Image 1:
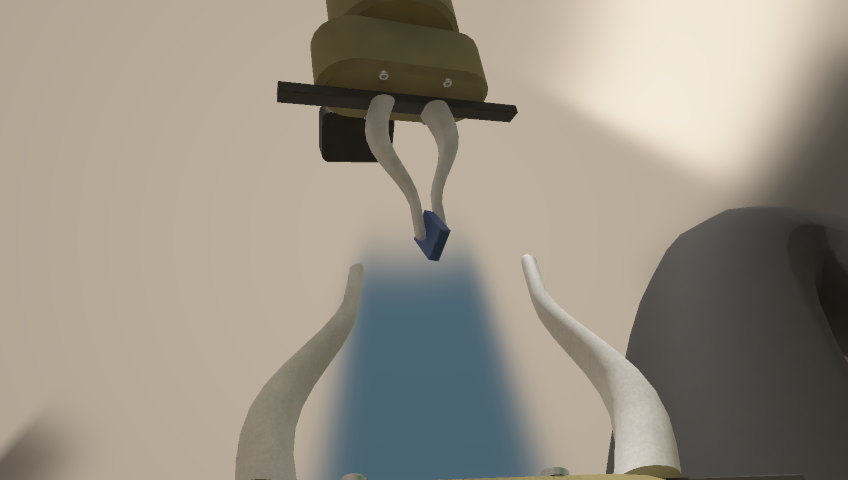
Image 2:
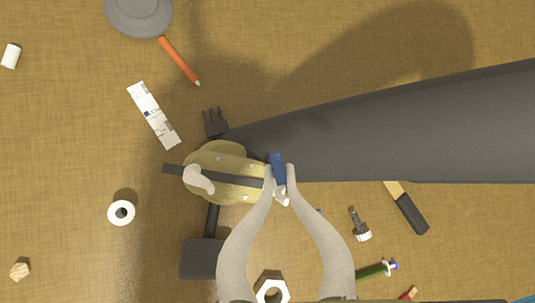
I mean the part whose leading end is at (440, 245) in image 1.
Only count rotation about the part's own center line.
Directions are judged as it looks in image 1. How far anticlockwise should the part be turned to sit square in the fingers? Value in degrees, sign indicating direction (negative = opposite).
11.4
